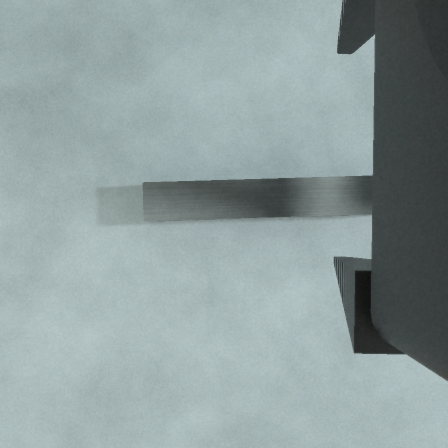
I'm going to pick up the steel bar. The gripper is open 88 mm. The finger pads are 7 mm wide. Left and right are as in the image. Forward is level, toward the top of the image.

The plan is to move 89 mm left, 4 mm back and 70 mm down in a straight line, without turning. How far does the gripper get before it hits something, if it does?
All the way
